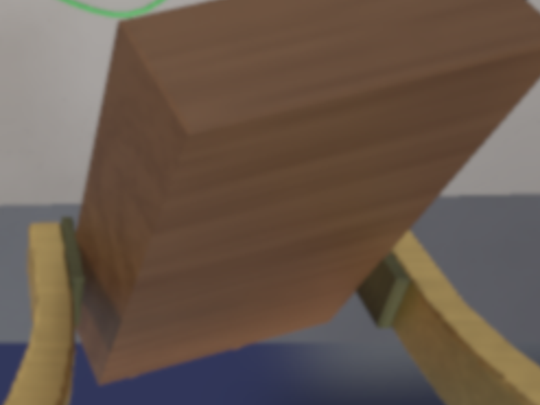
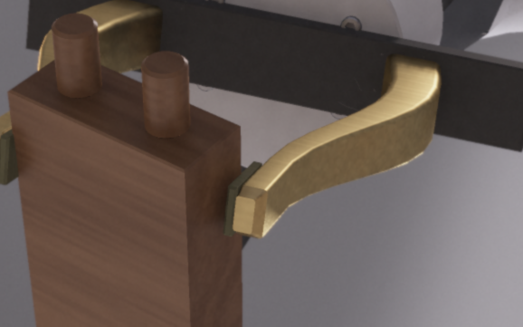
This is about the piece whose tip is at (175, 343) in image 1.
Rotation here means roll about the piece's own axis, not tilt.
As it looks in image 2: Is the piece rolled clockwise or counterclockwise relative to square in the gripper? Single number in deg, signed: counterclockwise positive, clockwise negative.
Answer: -16

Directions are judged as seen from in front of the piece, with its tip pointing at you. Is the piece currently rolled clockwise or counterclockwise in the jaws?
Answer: Clockwise
